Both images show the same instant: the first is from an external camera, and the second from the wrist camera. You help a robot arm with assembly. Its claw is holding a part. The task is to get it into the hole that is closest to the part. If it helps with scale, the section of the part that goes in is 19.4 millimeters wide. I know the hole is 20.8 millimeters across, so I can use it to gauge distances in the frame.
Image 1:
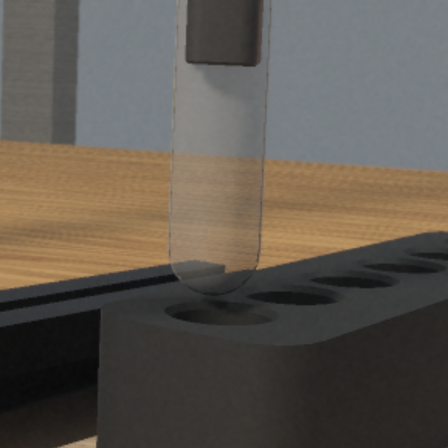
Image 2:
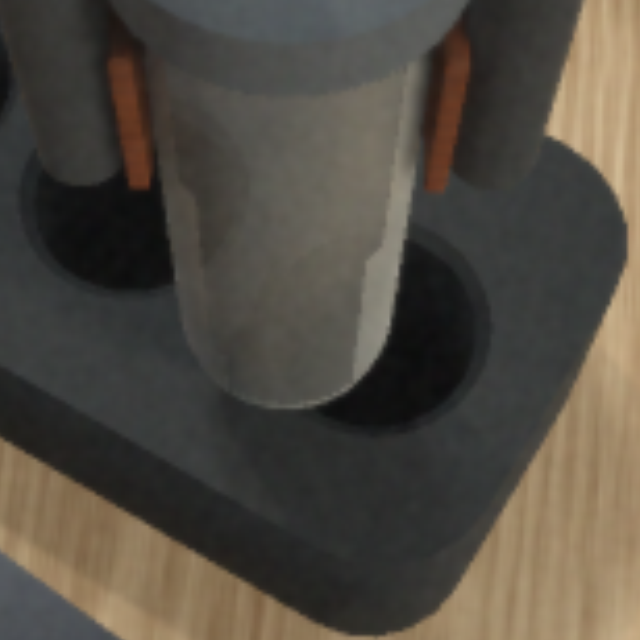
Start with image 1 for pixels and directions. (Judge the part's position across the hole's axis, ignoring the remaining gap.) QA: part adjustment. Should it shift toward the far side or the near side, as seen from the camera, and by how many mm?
Near side, 8.6 mm
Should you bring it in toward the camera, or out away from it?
In toward the camera
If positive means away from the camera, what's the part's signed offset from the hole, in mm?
+8.6 mm
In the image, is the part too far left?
Yes
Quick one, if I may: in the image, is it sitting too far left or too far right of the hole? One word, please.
left
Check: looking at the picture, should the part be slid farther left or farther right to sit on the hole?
Farther right
